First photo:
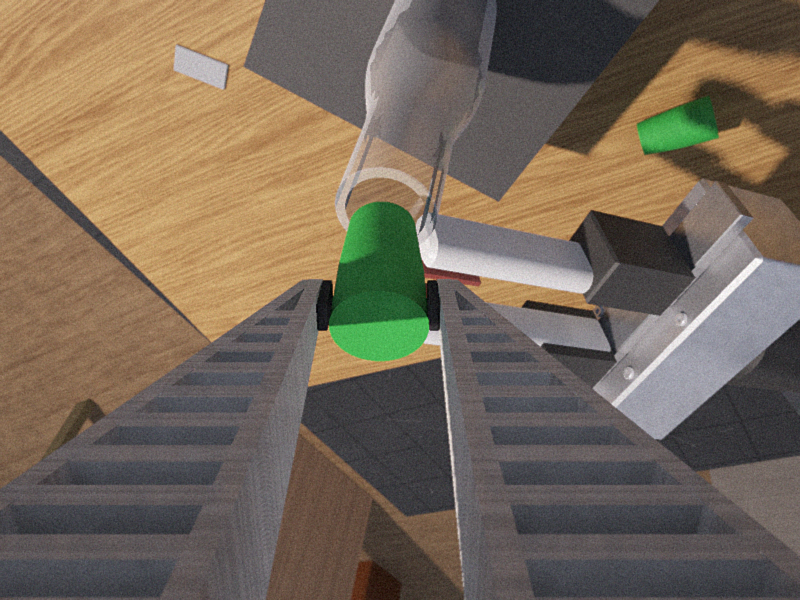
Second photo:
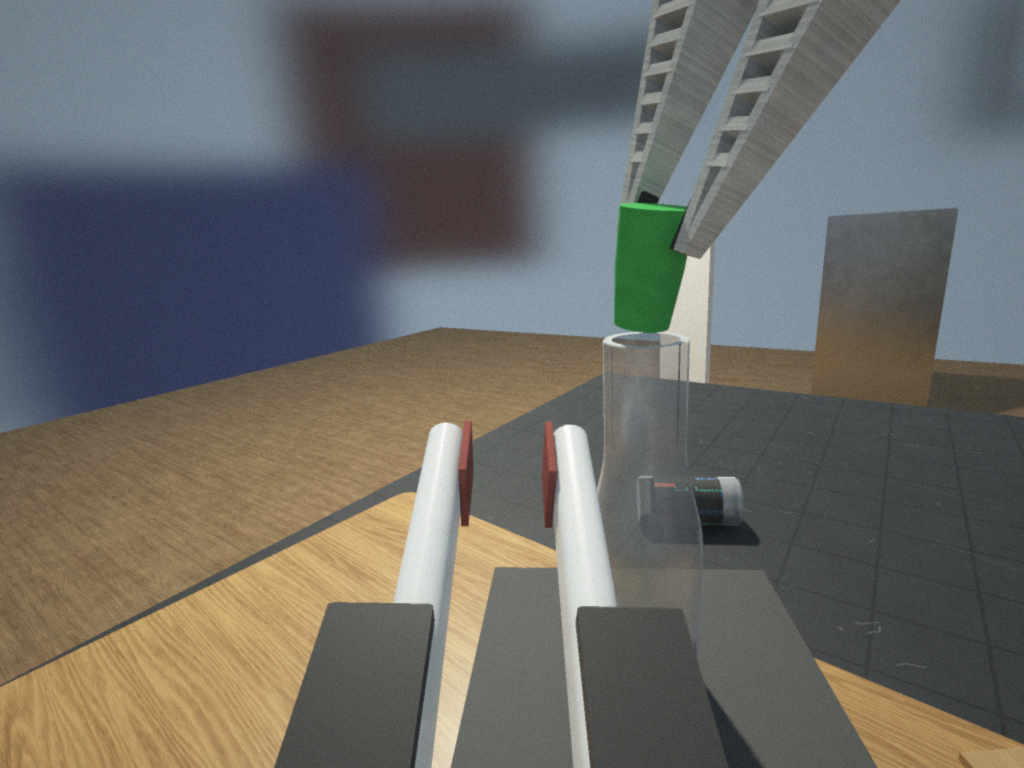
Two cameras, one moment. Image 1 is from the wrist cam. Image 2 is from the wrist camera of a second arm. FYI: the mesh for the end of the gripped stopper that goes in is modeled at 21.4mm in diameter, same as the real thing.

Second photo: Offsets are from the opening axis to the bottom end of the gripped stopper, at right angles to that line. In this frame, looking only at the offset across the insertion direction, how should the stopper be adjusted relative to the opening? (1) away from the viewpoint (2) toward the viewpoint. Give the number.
1

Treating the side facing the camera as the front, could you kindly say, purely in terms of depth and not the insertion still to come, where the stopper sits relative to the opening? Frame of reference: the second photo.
In front of it

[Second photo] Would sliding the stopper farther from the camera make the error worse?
No

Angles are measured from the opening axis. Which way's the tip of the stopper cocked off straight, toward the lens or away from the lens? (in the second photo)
Away

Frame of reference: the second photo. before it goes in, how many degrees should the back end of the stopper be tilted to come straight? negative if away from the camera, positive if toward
-7°

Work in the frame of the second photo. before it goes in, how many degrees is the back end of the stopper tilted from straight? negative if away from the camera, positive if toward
+7°

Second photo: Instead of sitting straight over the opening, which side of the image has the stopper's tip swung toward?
Left

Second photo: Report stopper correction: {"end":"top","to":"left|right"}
{"end":"top","to":"left"}

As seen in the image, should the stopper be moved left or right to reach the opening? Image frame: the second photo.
Right

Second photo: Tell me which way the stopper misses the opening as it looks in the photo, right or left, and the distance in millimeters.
Left, 1 millimeter

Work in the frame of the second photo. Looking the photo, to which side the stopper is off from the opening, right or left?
Left
